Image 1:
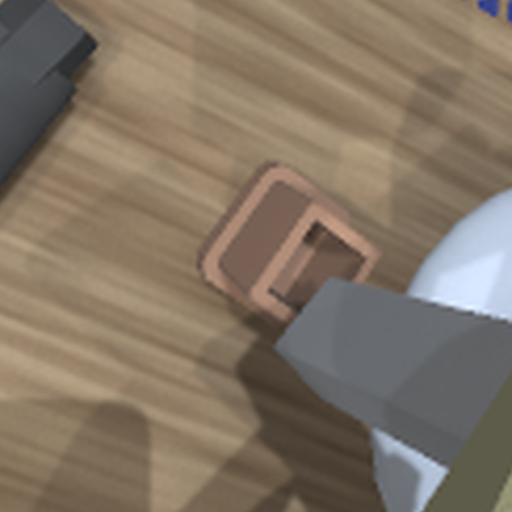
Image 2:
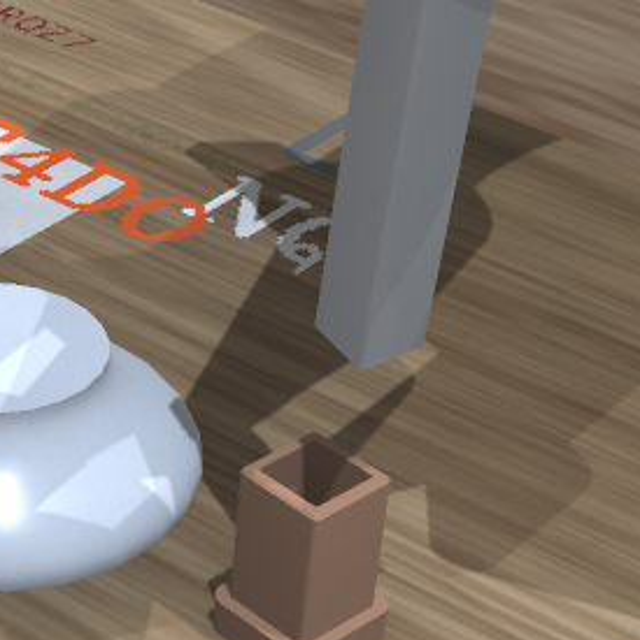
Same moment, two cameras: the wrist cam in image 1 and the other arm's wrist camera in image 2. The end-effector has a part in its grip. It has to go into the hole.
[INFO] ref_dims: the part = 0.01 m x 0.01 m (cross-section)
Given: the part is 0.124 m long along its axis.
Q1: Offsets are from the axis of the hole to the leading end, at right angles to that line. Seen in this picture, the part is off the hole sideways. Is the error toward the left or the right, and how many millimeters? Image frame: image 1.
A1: Toward the left, 4.4 mm

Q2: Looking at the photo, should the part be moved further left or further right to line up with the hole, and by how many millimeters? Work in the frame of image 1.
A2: Further right, 4.4 mm

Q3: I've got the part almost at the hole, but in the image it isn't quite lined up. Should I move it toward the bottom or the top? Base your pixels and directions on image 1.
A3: top

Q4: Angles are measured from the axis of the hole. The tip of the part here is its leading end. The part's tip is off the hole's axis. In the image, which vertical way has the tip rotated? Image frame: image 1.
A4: Down

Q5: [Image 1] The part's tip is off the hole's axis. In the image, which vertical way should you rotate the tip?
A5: Up

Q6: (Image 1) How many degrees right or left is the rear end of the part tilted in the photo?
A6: 3° left.

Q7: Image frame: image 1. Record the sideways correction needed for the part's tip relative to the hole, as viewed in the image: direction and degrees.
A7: Left, 3°

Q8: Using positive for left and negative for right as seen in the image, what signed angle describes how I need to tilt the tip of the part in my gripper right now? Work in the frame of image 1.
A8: 3°

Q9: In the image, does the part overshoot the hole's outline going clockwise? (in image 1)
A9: Yes.

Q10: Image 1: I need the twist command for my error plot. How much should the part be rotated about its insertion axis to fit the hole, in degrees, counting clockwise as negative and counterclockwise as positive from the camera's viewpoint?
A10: 9°
